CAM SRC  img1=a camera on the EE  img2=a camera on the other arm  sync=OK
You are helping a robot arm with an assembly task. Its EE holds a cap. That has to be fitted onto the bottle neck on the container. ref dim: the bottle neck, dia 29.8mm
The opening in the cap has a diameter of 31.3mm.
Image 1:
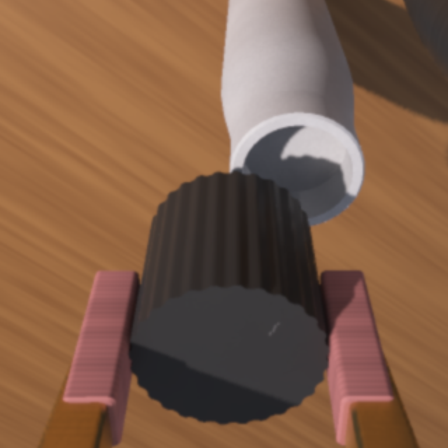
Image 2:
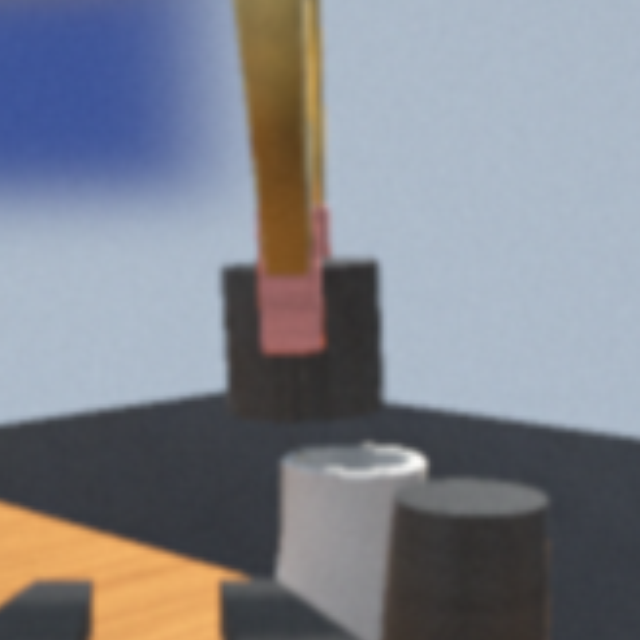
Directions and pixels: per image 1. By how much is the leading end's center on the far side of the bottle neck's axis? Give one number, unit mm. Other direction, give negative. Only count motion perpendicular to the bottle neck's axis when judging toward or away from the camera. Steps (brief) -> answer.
Image 1: leading end at (230, 237), bottle neck at (297, 174)
Image 2: leading end at (306, 408), bottle neck at (353, 458)
Let g be the gap along the axis, d the offset away from image 1's camera, and s the offset to the right in image 1
s ≈ -15.1 mm
In image 1 it looks 11.7 mm out along the axis: 0.54 g + 0.84 d + 0.08 s = 11.7
In image 2 it looks 10.8 mm out along the axis: 0.98 g - 0.19 s = 10.8
Solving: g = 8.1 mm, d = 10.2 mm
Final answer: 10.2
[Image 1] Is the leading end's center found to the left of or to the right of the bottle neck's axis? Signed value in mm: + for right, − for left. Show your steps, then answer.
Leading end at (230, 237), bottle neck at (297, 174)
Gap along the axis ≈ 8.1 mm
Pushed straight on, it lands at (231, 215)
Its miss has a component of 67.5 px left
Scale that way ≈ 4.47 px/mm
Offset = 67.5 / 4.47 = 15.1 mm
Final answer: -15.1
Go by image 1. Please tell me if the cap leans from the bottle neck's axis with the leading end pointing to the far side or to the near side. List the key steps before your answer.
Leading end at (230, 237)
30 mm back along its center line: (229, 350)
If it were straight, that would be at (226, 345)
The difference has a component of 5.7 px to the far side
At about 4.21 px/mm, that's 5.7 / 4.21 = 1.4 mm
Its back end leans asin(1.4 / 30) = 3° that way, so its leading end points to the near side
Final answer: near side
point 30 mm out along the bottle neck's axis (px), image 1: (308, 265)
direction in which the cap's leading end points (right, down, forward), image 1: [0.00, -0.47, 0.88]
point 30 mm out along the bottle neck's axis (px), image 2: (354, 314)
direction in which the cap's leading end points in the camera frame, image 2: [0.07, 0.97, 0.21]
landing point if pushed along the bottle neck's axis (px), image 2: (306, 444)
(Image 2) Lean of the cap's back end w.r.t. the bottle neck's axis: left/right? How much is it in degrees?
left, 3°
